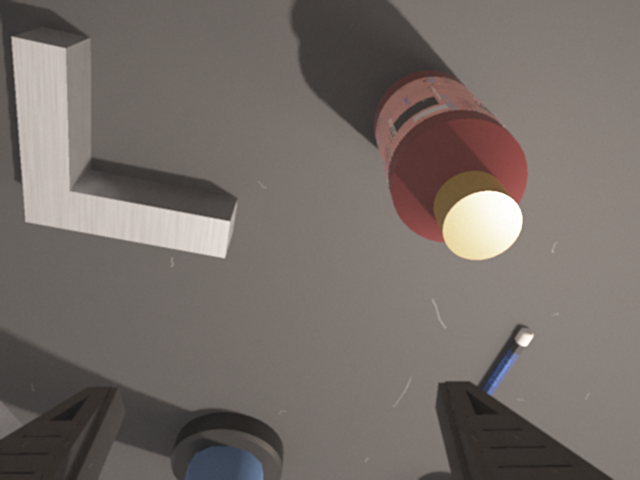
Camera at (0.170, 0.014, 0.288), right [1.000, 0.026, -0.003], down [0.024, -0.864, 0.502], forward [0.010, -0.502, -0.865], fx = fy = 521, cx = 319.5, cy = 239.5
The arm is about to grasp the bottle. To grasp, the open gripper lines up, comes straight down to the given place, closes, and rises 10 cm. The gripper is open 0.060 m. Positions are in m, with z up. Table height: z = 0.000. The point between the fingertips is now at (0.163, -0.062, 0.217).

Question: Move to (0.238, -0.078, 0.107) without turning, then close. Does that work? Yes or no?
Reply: Yes

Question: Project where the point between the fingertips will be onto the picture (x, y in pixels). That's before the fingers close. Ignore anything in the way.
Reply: (489, 214)

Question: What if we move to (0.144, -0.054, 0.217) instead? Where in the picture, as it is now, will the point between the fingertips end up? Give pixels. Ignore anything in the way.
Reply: (172, 362)

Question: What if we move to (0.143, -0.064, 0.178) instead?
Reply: (211, 285)

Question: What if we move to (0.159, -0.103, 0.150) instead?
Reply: (282, 332)

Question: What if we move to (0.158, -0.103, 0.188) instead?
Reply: (267, 422)

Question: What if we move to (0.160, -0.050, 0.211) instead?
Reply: (261, 327)

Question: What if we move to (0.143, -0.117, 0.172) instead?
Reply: (227, 410)

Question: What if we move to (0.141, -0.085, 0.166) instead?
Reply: (215, 318)
